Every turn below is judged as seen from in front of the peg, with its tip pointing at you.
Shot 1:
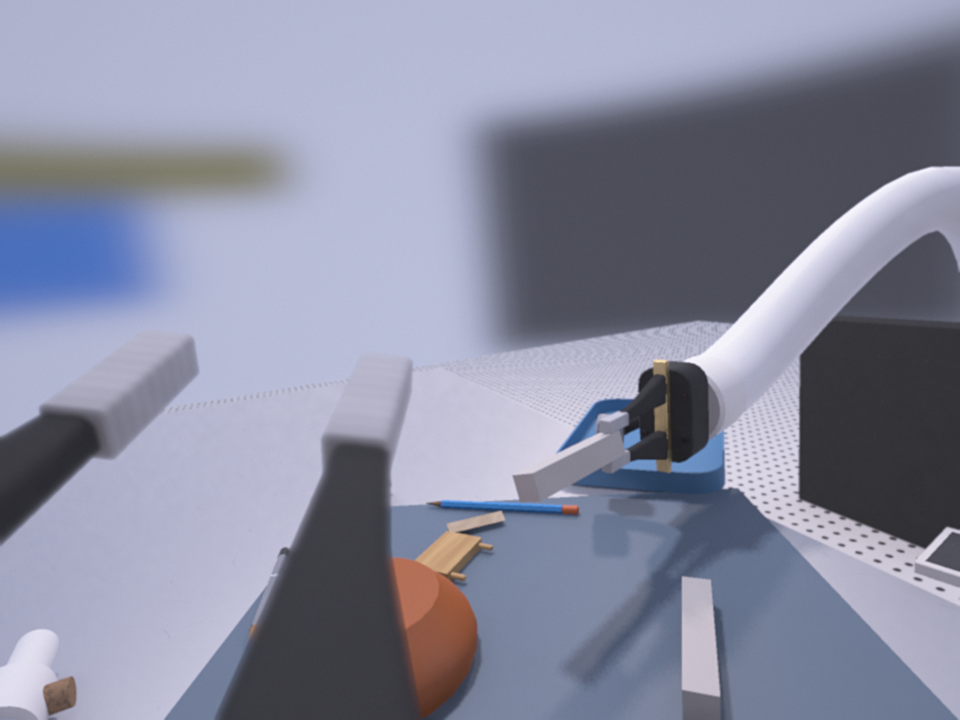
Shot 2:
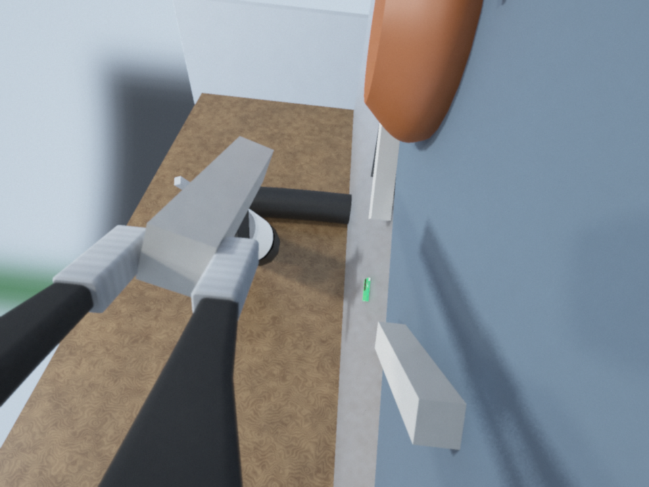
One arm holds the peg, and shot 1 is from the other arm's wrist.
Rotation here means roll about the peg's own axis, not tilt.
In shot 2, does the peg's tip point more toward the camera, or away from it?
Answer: away
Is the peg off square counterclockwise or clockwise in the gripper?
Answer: counterclockwise
